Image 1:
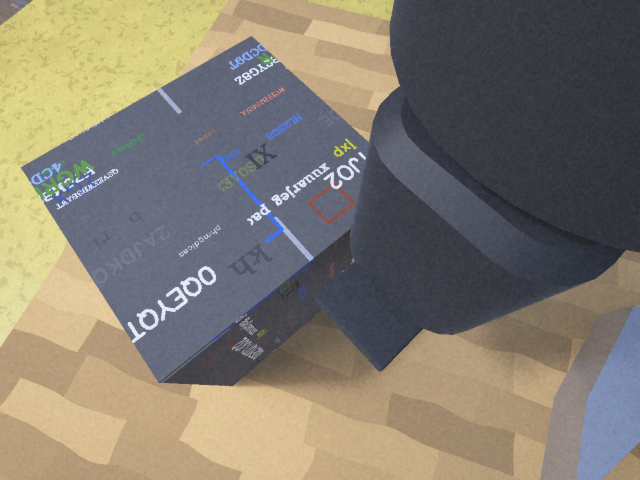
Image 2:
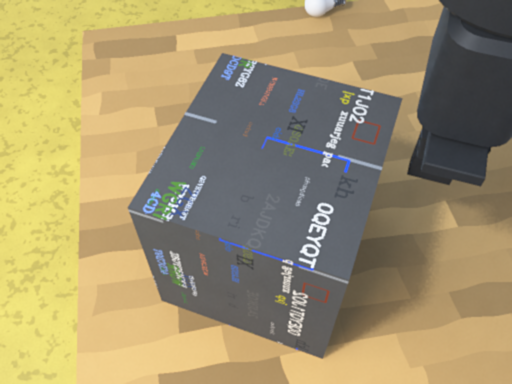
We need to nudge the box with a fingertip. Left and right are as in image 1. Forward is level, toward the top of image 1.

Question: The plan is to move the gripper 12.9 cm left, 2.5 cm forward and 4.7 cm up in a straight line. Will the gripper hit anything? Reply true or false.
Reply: true
